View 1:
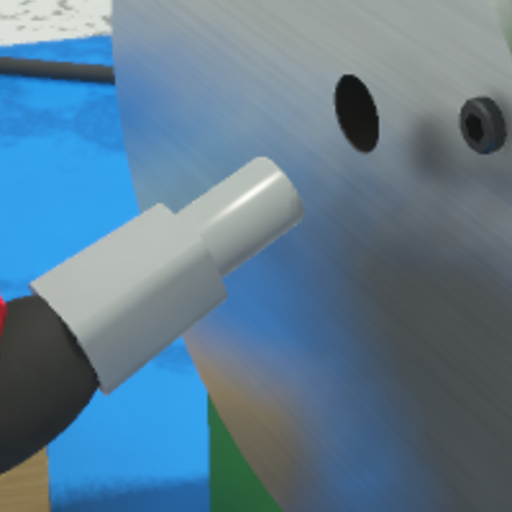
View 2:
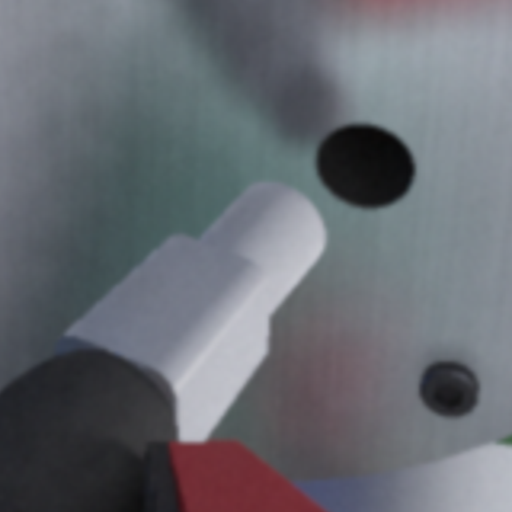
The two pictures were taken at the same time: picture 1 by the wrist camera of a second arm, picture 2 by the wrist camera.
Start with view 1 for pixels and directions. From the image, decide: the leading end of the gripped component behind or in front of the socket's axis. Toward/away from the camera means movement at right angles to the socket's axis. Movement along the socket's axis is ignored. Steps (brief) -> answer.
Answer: View 1: tip at (281,187), socket at (356,114)
View 2: tip at (282,222), socket at (365,166)
Let g be the gap along the axis, d the offset away from view 1's camera, and s the offset downward in view 1
s ≈ 5.6 mm
In view 1 it looks 10.5 mm out along the axis: 0.87 g + 0.5 d - 0.01 s = 10.5
In view 2 it looks 6.5 mm out along the axis: 0.53 g - 0.66 d + 0.54 s = 6.5
Solving: g = 10.4 mm, d = 3.1 mm
Final answer: behind

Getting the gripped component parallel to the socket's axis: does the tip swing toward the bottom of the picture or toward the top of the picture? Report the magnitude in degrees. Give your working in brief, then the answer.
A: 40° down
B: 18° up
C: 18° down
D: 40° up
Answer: Tip at (281,187)
30 mm back along its center line: (61,344)
If it were straight, that would be at (33,263)
The difference has a component of 87.3 px toward the bottom of the picture
At about 9.59 px/mm, that's 87.3 / 9.59 = 9.1 mm
Its back end leans asin(9.1 / 30) = 18° that way, so its tip points toward the top of the picture
Final answer: C

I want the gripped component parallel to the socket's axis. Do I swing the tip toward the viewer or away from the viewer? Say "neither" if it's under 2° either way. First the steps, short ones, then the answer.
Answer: If it were straight, the gripped component would be seen about 64° from end-on
It's seen about 73° from end-on
Its back end leans 73 - 64 = 9° away from the viewer, so its tip points toward the viewer
Final answer: away
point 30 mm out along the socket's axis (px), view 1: (119,181)
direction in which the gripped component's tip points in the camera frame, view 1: [0.77, -0.53, 0.36]
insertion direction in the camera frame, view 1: [0.85, -0.23, 0.48]
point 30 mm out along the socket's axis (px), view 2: (328,359)
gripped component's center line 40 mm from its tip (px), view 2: (41,495)
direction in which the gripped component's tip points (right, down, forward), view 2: [0.57, -0.39, 0.73]
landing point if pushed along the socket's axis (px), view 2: (297,162)
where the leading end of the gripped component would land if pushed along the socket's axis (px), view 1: (357,164)

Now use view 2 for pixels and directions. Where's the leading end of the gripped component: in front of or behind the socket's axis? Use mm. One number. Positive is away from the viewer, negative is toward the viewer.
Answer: 1.4

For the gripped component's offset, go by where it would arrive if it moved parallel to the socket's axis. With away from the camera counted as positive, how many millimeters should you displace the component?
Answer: -1.4 mm
